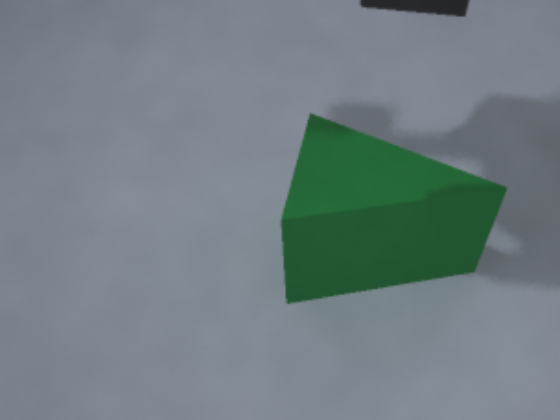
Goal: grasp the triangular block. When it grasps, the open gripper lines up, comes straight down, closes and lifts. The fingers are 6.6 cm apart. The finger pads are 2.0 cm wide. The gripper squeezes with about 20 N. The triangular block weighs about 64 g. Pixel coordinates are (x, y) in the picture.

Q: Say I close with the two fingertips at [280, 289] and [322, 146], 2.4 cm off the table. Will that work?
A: Yes.
